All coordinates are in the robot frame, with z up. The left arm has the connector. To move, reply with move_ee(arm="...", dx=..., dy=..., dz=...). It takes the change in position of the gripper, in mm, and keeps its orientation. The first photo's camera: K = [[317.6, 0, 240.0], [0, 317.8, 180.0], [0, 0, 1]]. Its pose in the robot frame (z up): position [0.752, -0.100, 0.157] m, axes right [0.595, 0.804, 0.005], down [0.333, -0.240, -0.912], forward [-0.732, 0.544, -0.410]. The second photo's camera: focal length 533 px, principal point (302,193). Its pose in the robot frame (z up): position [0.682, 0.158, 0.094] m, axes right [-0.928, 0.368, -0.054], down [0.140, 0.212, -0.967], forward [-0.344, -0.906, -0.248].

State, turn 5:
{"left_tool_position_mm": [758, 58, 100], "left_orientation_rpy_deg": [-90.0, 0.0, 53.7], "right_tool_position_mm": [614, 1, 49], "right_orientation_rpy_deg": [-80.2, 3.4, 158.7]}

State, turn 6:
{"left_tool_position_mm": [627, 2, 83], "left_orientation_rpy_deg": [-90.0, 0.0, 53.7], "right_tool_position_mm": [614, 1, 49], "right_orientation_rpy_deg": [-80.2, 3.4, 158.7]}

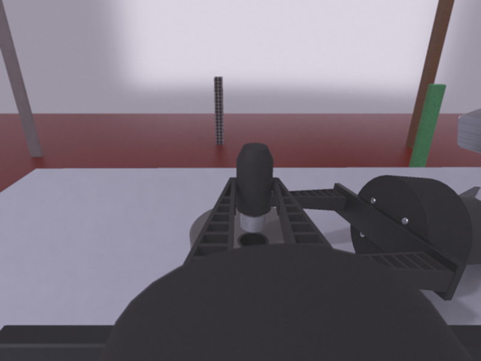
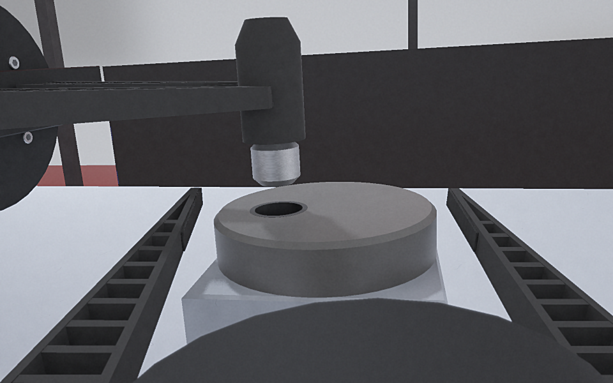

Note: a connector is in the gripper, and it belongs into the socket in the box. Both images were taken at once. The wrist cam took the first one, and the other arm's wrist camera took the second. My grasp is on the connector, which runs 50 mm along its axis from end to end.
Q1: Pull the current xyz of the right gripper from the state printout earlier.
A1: [614, 1, 49]
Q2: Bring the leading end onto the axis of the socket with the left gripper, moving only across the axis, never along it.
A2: move_ee(arm="left", dx=0, dy=0, dz=0)
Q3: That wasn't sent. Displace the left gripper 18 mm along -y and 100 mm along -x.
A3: move_ee(arm="left", dx=-100, dy=-18, dz=0)
